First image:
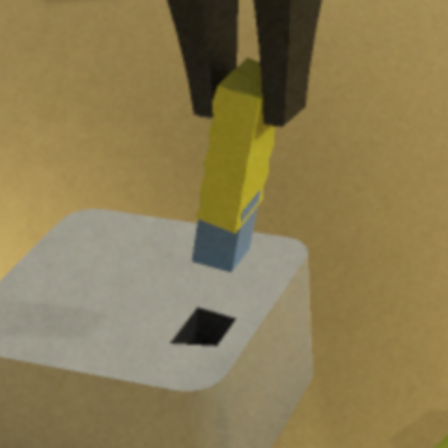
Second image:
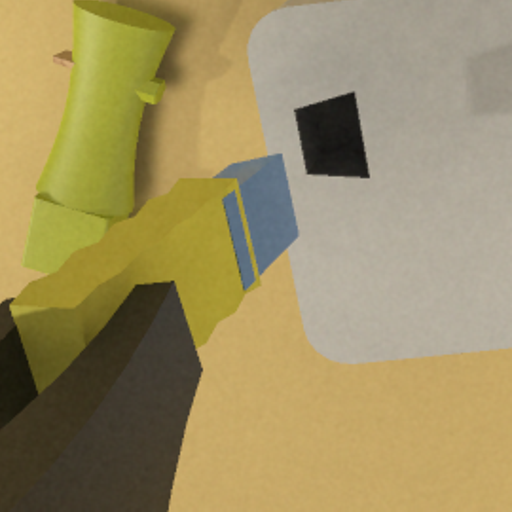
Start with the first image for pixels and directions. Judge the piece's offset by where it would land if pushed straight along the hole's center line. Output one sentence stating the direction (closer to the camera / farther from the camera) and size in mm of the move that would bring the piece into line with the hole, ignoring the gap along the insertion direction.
Move it 1.7 mm farther from the camera.

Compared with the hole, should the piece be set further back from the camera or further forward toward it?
Further back

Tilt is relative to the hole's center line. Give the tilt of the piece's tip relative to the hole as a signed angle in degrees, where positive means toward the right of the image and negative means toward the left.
-13°

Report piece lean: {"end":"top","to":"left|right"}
{"end":"top","to":"right"}

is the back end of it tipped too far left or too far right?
right

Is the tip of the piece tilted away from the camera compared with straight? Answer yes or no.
yes

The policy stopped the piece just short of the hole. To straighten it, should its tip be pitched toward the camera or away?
Its tip should be pitched toward the camera.

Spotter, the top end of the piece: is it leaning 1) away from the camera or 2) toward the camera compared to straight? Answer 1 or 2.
2

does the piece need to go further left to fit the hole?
yes
